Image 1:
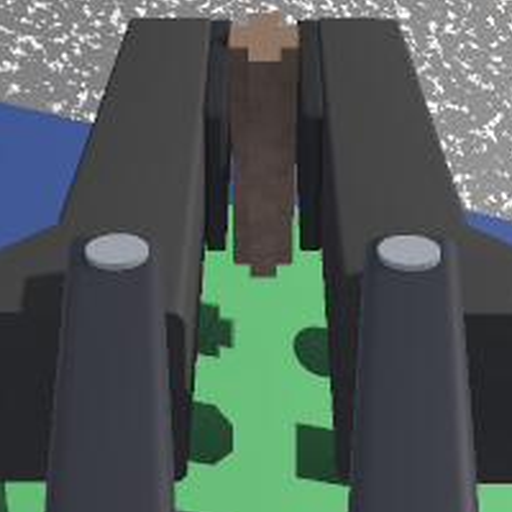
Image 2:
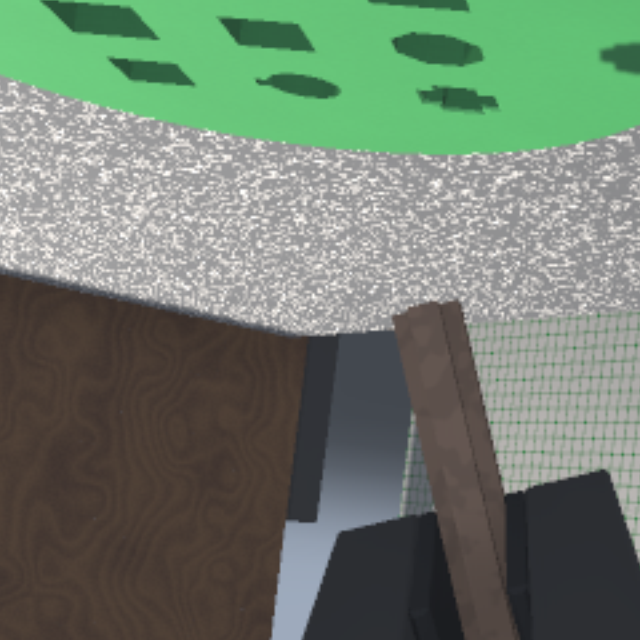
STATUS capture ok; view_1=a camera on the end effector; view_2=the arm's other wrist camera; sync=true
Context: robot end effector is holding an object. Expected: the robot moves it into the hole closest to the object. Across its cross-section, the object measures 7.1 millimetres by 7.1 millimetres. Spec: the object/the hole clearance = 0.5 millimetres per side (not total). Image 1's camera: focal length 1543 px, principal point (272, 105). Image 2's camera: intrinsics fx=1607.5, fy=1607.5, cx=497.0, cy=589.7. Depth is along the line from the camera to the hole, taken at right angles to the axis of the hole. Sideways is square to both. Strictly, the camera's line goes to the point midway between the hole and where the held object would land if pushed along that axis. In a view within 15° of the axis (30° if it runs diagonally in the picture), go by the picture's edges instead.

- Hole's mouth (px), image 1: (203, 327)
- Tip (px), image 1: (263, 254)
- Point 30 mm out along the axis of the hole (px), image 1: (282, 194)
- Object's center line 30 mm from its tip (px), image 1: (263, 86)
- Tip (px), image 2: (426, 310)
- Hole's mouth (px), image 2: (459, 100)
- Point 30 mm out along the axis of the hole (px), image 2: (424, 381)
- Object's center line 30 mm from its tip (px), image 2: (491, 592)
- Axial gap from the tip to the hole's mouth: 23.2 mm
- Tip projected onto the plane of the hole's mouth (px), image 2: (454, 87)
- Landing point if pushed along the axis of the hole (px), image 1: (202, 354)
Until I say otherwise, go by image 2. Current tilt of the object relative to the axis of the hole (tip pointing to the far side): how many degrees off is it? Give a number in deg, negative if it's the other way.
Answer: 4
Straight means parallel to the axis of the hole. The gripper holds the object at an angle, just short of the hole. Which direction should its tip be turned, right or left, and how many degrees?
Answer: Right, 20 degrees
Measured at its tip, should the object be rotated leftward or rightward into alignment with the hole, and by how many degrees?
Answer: Rightward, 20°
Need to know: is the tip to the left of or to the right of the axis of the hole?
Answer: Left
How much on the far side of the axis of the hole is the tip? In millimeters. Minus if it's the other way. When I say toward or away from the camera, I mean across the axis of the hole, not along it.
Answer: -4.1
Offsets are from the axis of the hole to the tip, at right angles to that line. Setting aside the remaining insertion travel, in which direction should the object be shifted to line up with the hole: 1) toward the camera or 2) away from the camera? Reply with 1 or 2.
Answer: 2
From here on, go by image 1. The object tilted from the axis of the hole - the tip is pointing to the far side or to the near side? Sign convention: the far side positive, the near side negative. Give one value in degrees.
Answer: 9
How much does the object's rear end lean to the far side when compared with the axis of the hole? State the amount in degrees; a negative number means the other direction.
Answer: -9
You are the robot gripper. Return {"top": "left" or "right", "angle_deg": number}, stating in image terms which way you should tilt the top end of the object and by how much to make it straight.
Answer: {"top": "right", "angle_deg": 18}
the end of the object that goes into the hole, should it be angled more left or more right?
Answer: left
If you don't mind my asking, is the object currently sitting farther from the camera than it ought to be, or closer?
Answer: closer
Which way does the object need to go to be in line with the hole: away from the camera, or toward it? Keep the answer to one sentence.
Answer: It needs to go away from the camera.
